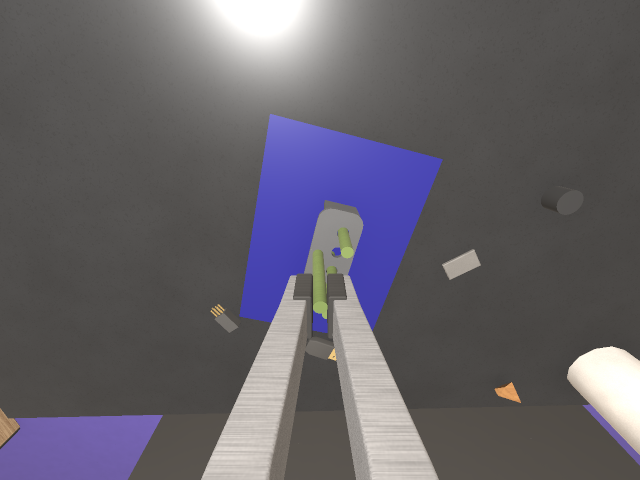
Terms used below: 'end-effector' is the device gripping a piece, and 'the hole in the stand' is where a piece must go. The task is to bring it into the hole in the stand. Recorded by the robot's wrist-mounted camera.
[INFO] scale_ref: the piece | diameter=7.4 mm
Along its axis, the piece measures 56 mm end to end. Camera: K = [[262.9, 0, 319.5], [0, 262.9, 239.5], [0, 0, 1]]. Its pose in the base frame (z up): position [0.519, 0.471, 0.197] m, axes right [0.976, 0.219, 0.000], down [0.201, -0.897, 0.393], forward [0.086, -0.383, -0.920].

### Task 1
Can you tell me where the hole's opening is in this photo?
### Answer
(337, 252)

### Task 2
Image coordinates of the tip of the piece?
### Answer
(318, 254)

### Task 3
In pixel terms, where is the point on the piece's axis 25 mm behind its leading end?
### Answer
(318, 273)

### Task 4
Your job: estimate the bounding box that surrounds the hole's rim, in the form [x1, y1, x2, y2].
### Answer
[331, 247, 343, 257]

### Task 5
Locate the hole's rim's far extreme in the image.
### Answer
(337, 257)

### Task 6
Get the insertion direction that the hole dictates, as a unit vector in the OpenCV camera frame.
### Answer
[0.00, -0.39, 0.92]

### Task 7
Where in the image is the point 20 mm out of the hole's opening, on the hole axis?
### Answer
(339, 266)

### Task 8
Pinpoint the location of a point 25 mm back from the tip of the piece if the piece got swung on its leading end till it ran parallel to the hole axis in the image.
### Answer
(317, 272)

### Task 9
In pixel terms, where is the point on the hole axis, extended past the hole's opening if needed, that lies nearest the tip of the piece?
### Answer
(337, 255)

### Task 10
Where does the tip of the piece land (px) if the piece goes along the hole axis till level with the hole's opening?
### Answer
(318, 251)

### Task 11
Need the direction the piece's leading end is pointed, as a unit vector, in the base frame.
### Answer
[-0.03, 0.02, -1.00]

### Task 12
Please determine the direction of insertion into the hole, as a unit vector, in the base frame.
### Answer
[0.00, 0.00, -1.00]

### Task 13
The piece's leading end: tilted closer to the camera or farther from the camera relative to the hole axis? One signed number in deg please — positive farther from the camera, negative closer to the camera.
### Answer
-1

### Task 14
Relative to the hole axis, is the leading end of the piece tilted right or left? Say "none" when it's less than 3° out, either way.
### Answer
none

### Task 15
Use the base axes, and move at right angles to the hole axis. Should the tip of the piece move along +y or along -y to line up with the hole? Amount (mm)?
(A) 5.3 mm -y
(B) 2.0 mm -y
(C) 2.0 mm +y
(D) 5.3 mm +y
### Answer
C

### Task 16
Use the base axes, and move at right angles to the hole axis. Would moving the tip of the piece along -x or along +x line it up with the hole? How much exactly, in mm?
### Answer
13.4 mm +x

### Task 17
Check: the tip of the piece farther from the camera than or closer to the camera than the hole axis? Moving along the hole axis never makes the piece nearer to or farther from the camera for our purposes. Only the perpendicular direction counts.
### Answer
closer
